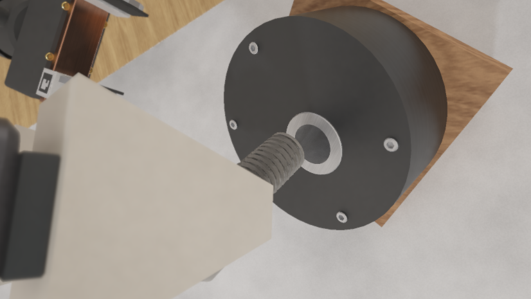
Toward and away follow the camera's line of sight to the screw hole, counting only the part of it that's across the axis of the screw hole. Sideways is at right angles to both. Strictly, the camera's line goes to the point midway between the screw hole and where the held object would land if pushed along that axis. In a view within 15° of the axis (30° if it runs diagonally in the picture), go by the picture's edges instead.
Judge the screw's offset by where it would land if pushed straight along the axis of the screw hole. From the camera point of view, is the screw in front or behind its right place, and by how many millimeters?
Behind, 3.1 mm
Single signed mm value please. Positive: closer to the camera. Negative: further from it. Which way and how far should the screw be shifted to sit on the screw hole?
3.1
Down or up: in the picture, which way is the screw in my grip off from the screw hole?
up
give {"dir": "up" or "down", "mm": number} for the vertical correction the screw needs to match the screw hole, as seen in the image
{"dir": "down", "mm": 3.9}
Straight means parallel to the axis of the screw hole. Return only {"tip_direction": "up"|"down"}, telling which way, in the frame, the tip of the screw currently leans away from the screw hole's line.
{"tip_direction": "up"}
